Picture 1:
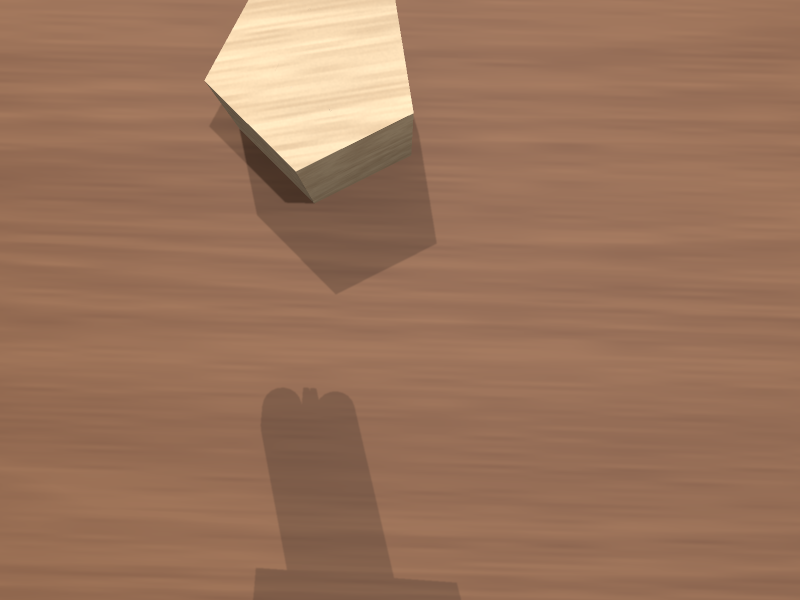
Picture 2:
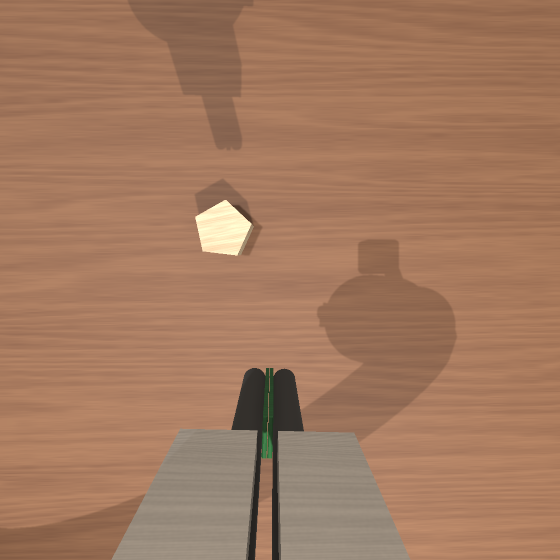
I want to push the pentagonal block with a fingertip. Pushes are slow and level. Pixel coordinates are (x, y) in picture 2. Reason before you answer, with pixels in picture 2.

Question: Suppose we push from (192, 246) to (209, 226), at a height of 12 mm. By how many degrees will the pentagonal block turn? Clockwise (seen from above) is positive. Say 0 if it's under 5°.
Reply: Center of mass: (225, 230)
Looking along the push, its line passes 15 mm left of the center of mass.
Pushing on the left turns it clockwise.
Answer: 19
